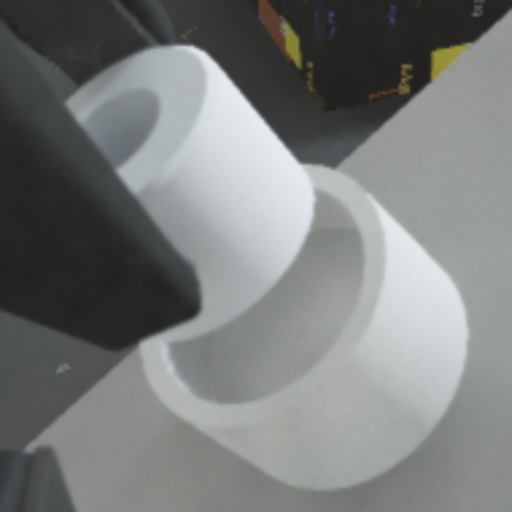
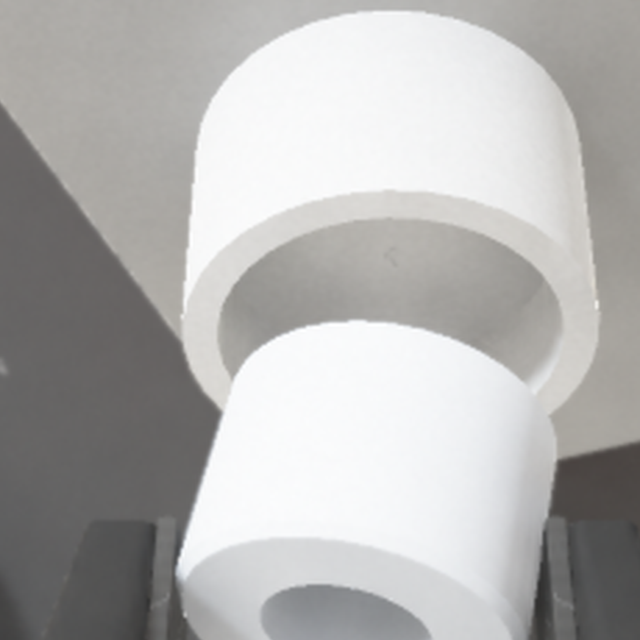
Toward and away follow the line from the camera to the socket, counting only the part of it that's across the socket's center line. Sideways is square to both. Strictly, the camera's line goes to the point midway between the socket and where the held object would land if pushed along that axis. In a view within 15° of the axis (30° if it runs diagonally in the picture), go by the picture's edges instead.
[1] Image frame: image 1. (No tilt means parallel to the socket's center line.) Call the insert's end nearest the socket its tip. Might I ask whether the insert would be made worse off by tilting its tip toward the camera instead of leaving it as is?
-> Yes
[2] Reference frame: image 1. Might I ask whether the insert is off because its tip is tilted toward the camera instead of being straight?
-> Yes
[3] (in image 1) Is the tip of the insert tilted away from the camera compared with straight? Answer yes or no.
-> no
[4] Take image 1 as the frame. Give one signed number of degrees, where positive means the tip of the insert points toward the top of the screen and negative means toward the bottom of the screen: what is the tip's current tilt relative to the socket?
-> -6
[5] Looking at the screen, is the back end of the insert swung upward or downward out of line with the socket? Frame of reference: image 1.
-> upward
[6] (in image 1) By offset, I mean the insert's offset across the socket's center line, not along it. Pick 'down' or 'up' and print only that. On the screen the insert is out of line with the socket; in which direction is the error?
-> up
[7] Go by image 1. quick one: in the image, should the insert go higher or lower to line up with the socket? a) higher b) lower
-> b
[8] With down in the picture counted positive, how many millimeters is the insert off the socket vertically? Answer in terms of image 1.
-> -1 mm
